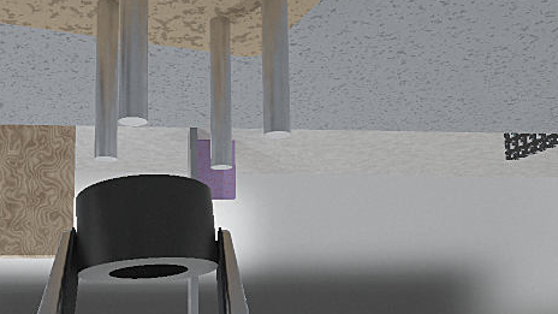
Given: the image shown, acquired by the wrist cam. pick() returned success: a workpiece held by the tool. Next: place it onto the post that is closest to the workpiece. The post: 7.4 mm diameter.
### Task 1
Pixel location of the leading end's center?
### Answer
(144, 197)
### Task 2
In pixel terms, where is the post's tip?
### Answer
(133, 121)
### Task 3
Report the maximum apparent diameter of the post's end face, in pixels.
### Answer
29
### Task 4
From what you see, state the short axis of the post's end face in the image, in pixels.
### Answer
9
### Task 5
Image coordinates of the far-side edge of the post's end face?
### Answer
(133, 126)
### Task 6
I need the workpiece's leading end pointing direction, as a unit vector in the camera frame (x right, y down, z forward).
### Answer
[-0.07, -0.97, 0.25]
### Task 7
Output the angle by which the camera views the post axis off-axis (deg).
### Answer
72.1
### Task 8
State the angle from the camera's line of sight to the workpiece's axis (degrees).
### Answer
72.1
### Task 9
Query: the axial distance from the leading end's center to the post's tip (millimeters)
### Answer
20.5
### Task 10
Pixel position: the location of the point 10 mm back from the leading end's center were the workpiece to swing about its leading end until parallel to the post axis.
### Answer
(143, 238)
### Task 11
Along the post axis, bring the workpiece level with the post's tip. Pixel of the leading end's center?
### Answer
(144, 115)
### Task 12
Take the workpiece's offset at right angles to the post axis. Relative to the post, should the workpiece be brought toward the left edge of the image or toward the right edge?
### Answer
It should be brought toward the left edge.
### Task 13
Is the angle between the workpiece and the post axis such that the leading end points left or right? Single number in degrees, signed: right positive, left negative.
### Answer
-3.6
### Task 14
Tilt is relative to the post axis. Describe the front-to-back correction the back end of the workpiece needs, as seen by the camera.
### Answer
Leaning away from the camera
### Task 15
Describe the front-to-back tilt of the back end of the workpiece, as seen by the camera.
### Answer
Leaning toward the camera
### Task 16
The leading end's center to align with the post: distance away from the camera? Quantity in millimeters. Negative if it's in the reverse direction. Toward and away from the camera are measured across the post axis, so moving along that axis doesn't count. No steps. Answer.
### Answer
4.8
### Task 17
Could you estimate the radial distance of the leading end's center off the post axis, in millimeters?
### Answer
5.6
